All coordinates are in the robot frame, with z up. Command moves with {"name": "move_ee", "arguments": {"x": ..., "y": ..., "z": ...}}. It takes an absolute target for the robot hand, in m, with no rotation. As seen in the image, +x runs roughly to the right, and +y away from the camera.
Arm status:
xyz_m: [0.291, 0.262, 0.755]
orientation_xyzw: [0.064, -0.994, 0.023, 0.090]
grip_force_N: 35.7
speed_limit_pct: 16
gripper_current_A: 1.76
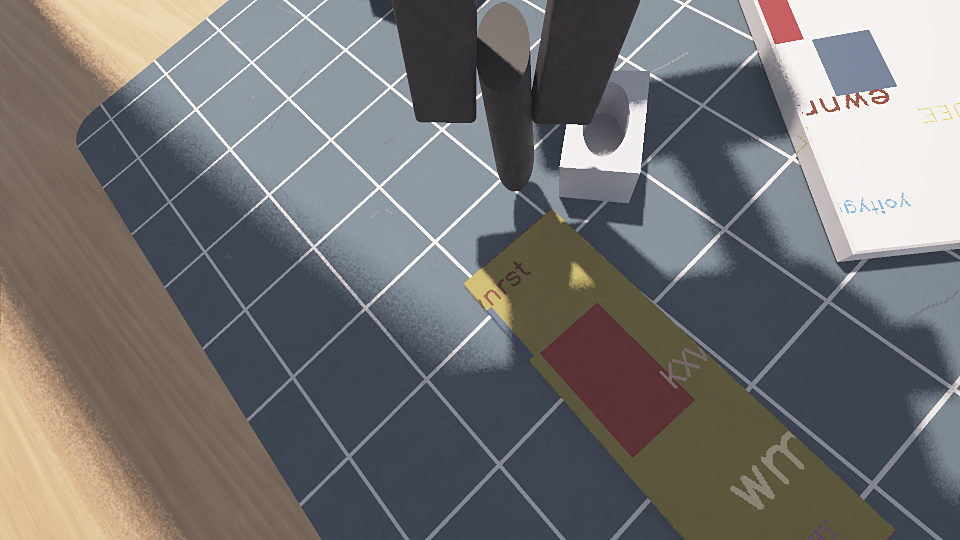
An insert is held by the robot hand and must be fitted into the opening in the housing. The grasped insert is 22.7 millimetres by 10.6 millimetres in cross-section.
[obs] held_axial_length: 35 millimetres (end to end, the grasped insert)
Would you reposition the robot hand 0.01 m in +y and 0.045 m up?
{"name": "move_ee", "arguments": {"x": 0.291, "y": 0.272, "z": 0.800}}
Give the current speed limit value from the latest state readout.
16%
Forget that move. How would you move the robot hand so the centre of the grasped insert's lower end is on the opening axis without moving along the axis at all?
{"name": "move_ee", "arguments": {"x": 0.315, "y": 0.276, "z": 0.755}}
